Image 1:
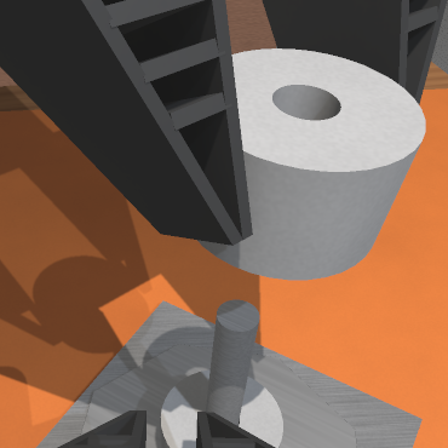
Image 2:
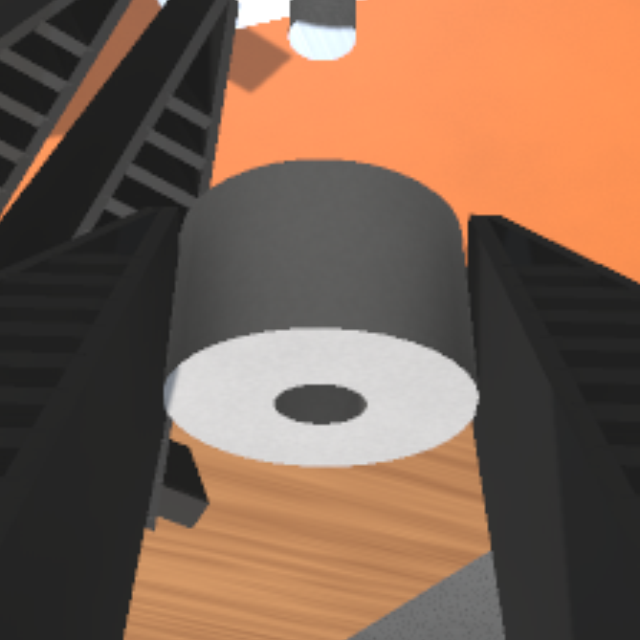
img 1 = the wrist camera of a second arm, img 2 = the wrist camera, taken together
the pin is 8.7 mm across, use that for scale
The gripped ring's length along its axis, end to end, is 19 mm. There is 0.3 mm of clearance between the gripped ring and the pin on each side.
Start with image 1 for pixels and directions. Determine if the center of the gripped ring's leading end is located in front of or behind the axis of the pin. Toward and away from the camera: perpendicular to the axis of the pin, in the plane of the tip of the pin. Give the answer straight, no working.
in front
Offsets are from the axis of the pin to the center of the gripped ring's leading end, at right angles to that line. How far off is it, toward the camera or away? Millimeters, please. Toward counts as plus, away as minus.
+2 mm
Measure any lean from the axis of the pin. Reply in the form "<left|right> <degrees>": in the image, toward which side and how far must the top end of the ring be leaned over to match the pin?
left 3
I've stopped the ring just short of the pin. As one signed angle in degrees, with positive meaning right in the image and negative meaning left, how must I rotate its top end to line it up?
-3°
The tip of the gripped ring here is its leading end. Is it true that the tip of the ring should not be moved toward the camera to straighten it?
No
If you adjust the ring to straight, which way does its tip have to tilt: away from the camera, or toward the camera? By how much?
Toward the camera, 2 degrees
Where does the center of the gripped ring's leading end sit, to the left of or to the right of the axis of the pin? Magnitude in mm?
4 mm right
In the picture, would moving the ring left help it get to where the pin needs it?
Yes
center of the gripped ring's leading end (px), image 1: (277, 210)
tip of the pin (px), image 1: (238, 315)
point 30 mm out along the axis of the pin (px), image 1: (257, 191)
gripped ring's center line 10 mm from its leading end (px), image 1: (291, 156)
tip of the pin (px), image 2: (322, 37)
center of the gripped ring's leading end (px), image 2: (321, 241)
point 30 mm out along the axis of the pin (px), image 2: (318, 227)
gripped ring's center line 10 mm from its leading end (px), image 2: (320, 323)
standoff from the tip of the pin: 29 mm
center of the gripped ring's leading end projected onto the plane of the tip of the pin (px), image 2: (324, 60)
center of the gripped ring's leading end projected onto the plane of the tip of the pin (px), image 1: (254, 326)
